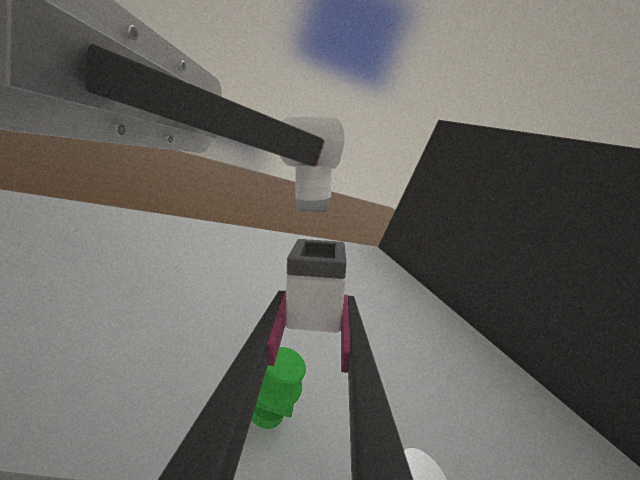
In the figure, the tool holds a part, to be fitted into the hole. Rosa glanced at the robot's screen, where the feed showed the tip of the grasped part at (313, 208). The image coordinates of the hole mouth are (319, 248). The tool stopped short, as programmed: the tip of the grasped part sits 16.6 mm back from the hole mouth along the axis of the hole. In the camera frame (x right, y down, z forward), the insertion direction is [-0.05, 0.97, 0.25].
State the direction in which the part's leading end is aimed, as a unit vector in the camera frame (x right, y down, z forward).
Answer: [-0.02, 0.97, 0.24]
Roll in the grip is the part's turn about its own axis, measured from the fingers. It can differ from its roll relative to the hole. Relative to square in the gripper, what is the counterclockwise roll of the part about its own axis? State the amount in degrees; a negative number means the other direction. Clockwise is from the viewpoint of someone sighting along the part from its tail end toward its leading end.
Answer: 0
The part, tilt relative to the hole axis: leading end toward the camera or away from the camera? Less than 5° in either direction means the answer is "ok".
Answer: ok
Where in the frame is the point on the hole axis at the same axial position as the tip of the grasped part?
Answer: (320, 213)
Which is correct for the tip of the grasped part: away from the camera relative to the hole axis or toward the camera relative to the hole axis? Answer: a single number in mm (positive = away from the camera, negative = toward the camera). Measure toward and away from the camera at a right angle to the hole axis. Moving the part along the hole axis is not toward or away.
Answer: 14
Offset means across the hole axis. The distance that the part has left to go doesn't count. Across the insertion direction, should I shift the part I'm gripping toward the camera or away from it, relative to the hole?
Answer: I should shift it toward the camera.
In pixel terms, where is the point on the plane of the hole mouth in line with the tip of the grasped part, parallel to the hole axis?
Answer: (312, 240)
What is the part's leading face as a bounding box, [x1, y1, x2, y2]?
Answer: [296, 205, 327, 211]
